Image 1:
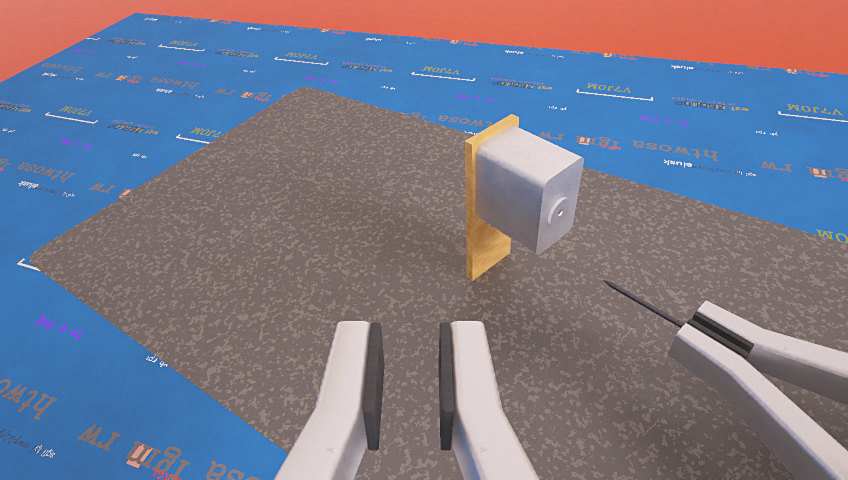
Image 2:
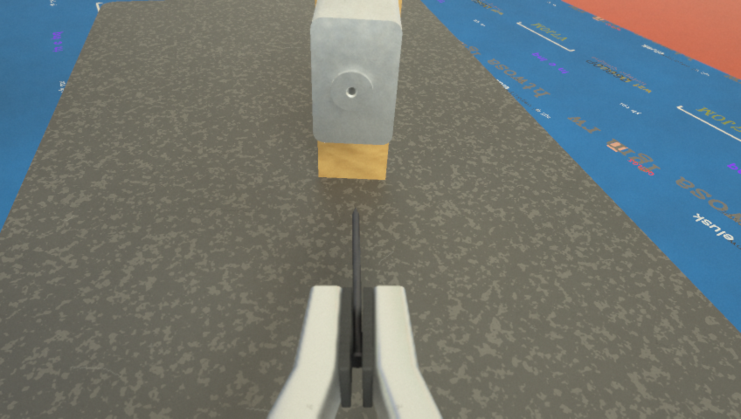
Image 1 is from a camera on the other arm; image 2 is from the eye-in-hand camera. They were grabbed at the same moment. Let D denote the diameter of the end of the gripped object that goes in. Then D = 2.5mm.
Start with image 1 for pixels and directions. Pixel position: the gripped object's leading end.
[603, 280]
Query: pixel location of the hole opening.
[560, 212]
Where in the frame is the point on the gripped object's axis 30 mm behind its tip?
[661, 313]
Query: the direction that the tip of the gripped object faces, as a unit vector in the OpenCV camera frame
[-0.69, -0.47, 0.55]
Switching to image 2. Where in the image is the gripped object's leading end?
[355, 207]
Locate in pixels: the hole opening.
[351, 92]
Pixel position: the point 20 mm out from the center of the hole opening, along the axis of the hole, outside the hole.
[349, 122]
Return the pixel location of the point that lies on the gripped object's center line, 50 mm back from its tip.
[357, 332]
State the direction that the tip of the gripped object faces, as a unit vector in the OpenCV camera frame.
[-0.03, -0.66, 0.75]
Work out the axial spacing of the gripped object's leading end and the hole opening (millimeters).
27.4 mm
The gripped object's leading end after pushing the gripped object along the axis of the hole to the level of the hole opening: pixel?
[357, 161]
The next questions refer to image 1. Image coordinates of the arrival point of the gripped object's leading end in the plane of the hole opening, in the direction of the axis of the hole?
[557, 252]
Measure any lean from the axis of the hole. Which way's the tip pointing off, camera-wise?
Toward the camera.
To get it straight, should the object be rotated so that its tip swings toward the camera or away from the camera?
Away from the camera
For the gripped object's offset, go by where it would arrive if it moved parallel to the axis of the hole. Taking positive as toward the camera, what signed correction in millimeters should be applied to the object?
+23.0 mm
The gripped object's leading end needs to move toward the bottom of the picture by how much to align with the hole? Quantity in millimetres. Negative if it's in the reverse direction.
-17.5
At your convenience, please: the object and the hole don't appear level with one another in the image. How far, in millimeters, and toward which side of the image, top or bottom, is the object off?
Toward the bottom, 17.5 mm
